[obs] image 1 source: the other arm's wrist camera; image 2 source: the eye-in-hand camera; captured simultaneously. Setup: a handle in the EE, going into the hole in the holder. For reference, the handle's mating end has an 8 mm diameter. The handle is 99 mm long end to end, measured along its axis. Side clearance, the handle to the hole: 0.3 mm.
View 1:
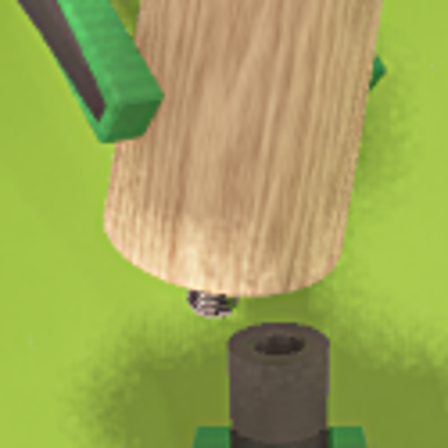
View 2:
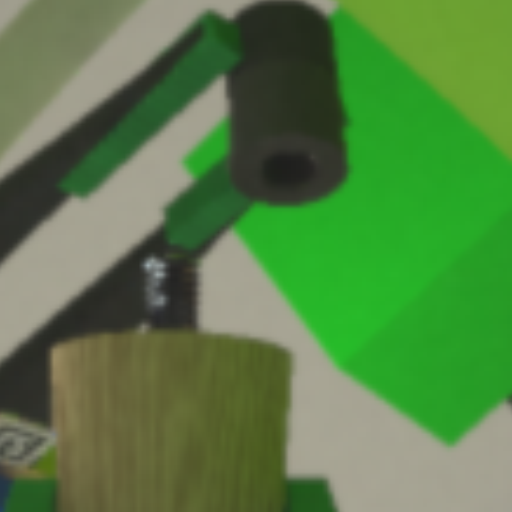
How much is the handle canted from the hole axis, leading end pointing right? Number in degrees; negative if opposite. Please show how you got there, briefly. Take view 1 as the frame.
Leading end at (211, 303)
30 mm back along its center line: (241, 119)
If it were straight, that would be at (203, 102)
The difference has a component of 38.7 px right
At about 7.5 px/mm, that's 38.7 / 7.5 = 5.2 mm
Its rear end leans asin(5.2 / 30) = 10° that way, so its leading end points left
=> -10
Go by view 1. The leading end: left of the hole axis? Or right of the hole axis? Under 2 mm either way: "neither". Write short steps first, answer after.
Leading end at (211, 303), hole at (278, 342)
Gap along the axis ≈ 13.3 mm
Pushed straight in, it lands at (215, 382)
Its miss has a component of 63.9 px left
Scale that way ≈ 6.14 px/mm
Offset = 63.9 / 6.14 = 10.4 mm
=> left
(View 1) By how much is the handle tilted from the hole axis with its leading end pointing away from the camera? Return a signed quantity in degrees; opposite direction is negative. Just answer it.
14
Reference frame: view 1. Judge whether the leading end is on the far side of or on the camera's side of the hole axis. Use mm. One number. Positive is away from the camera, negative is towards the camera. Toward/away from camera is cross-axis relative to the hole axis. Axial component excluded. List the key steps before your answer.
View 1: leading end at (211, 303), hole at (278, 342)
View 2: leading end at (173, 263), hole at (289, 172)
Let g be the gap along the axis, d the offset away from view 1's camera, and s the offset to the right in view 1
s ≈ -10.4 mm
In view 1 it looks 6.0 mm out along the axis: 0.91 g + 0.42 d + 0.02 s = 6.0
In view 2 it looks 11.8 mm out along the axis: 0.79 g - 0.42 d + 0.44 s = 11.8
Solving: g = 13.3 mm, d = -14.0 mm
=> -14.0
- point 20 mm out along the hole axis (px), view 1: (277, 230)
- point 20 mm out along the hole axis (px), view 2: (296, 288)
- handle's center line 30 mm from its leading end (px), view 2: (171, 474)
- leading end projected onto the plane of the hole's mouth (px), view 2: (173, 188)
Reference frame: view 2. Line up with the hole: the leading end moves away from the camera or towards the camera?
towards
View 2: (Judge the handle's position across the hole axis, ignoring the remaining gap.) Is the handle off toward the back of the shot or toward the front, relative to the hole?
Toward the back
